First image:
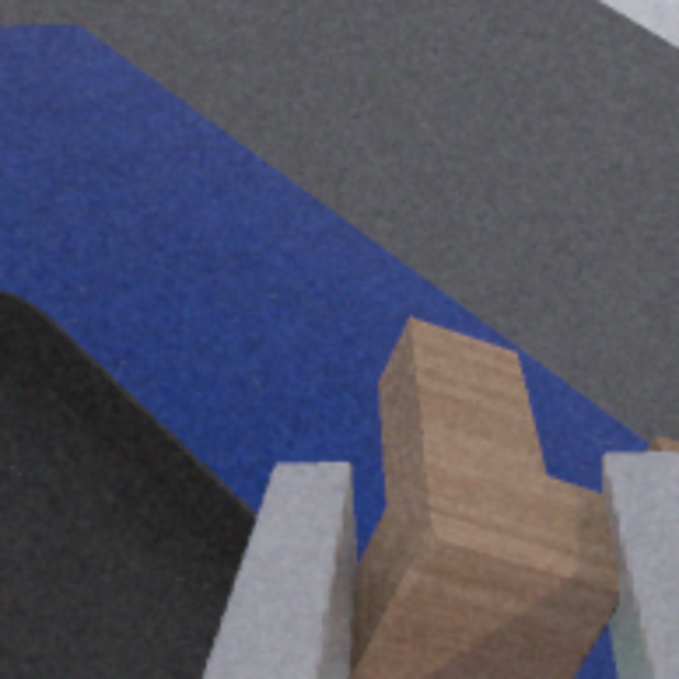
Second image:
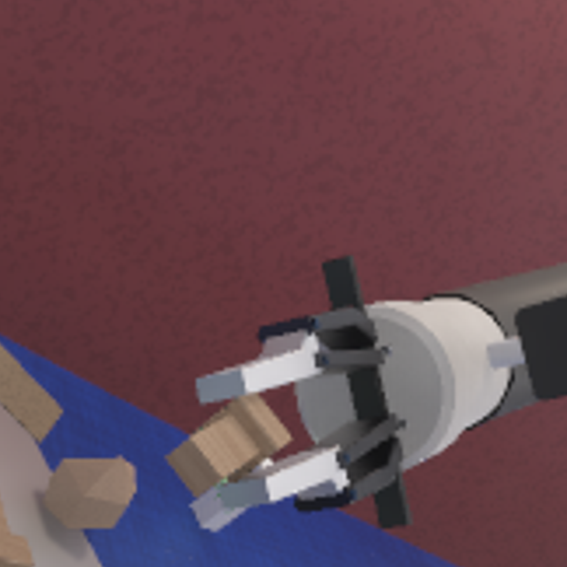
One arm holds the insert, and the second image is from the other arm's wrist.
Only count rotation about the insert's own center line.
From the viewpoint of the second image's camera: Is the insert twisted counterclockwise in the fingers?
yes
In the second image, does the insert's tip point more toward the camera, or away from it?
toward
